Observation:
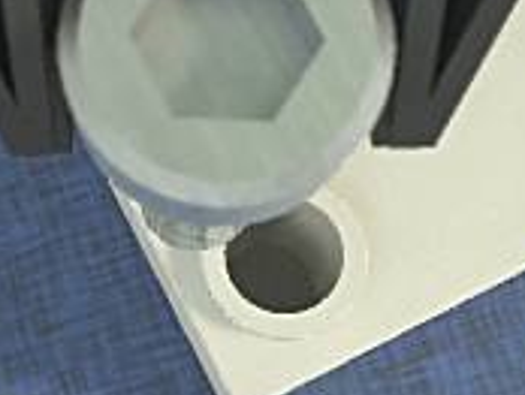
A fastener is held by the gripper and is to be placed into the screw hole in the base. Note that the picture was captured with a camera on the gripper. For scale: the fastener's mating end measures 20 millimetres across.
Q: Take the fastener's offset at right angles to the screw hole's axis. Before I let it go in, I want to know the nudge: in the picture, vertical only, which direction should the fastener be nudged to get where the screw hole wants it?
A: Down
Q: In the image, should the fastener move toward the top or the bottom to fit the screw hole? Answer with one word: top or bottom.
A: bottom
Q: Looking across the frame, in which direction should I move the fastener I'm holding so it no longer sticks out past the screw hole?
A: To the right.
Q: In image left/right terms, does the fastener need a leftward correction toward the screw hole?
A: No
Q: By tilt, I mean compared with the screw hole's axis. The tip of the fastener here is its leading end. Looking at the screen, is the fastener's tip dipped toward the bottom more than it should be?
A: No
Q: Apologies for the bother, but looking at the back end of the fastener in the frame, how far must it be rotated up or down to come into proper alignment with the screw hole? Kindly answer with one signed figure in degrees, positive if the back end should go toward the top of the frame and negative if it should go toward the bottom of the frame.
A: +3°
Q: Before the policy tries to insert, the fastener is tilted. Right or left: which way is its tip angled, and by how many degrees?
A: Left, 2 degrees
